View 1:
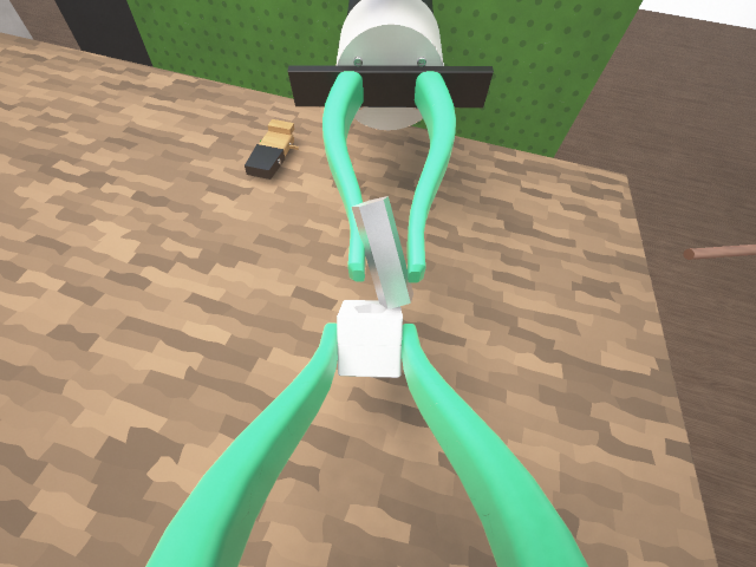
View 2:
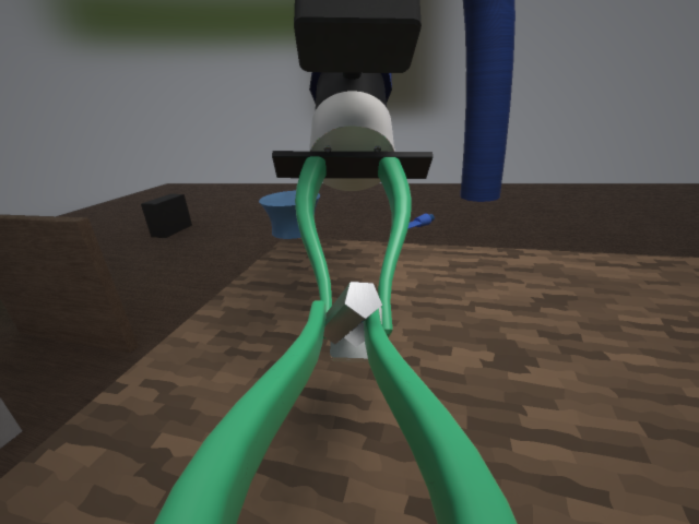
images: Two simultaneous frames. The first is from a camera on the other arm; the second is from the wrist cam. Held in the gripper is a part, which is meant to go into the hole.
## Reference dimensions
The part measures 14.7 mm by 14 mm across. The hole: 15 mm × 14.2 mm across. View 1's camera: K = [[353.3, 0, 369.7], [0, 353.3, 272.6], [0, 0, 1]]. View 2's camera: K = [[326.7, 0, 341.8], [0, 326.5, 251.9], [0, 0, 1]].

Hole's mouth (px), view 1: (370, 308)
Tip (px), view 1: (397, 300)
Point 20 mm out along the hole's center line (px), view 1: (371, 260)
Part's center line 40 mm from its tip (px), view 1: (370, 204)
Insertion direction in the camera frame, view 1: [-0.01, 0.98, 0.19]
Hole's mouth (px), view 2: (356, 330)
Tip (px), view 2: (334, 328)
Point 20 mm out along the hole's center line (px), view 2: (358, 322)
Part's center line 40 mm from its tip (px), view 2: (362, 299)
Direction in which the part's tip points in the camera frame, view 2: [-0.28, 0.47, 0.84]
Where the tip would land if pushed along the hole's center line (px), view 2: (334, 329)
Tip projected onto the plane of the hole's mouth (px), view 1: (397, 309)
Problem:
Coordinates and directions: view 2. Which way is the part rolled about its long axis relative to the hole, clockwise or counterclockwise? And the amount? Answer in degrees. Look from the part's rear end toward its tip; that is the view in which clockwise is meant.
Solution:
Counterclockwise, 5°
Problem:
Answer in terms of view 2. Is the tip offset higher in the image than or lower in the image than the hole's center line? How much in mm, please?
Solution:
Higher, 0.5 mm
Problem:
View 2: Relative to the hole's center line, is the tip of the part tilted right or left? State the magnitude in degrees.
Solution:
Left, 16°
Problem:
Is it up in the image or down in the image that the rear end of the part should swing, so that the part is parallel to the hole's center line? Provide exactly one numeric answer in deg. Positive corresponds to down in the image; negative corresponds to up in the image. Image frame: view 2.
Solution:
6
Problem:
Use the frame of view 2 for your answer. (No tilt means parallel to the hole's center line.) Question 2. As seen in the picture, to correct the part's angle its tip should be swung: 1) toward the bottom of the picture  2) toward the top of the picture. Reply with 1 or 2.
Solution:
2
